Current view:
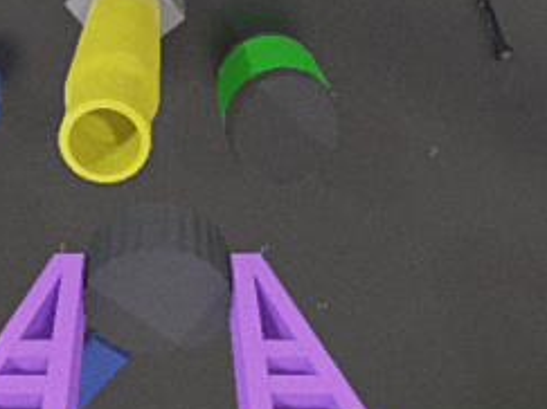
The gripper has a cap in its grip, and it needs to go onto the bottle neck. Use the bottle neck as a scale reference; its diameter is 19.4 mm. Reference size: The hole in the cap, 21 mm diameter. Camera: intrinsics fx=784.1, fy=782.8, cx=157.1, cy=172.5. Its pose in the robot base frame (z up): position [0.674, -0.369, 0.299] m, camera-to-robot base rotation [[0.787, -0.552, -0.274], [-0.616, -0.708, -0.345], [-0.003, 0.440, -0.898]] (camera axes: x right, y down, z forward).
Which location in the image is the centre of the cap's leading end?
[157, 257]
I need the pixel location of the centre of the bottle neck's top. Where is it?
[104, 142]
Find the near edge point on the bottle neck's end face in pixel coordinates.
[107, 100]
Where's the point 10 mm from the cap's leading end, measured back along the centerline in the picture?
[157, 297]
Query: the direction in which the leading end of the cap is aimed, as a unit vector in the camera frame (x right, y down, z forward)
[0.00, -0.60, 0.80]
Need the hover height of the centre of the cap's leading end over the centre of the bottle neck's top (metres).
0.033 m
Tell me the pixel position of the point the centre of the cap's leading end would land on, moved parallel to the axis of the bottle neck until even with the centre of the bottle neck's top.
[158, 177]
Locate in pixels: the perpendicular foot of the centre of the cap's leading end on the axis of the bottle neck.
[92, 216]
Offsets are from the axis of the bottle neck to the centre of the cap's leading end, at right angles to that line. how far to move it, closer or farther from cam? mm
closer, 7 mm
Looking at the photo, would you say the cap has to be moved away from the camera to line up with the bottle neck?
No
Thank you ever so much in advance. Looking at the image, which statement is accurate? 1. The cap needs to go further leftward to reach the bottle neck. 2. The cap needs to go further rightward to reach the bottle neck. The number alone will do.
1
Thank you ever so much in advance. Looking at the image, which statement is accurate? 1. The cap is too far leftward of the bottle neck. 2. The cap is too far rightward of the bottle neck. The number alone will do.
2
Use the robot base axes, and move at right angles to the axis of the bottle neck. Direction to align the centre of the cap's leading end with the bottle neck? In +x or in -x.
-x
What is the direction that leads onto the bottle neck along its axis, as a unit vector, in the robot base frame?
[0.00, 0.00, -1.00]
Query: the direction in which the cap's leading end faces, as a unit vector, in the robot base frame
[0.11, 0.15, -0.98]
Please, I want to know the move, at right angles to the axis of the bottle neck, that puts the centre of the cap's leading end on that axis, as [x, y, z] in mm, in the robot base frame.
[-3.8, 13.7, 0.0]
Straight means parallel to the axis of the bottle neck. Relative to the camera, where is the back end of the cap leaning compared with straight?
Away from the camera
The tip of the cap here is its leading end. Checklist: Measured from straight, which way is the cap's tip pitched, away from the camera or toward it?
The tip is pitched 10.6° toward the camera.
